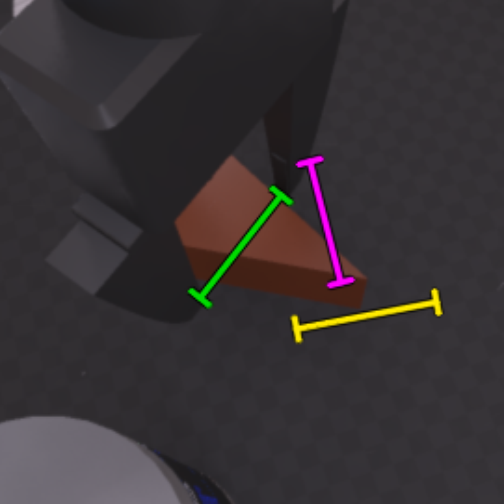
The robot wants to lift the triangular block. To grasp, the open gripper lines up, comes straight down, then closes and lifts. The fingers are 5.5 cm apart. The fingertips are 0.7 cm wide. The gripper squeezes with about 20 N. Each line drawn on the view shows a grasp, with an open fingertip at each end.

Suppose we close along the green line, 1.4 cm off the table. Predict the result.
It's held firmly, and lifts cleanly.
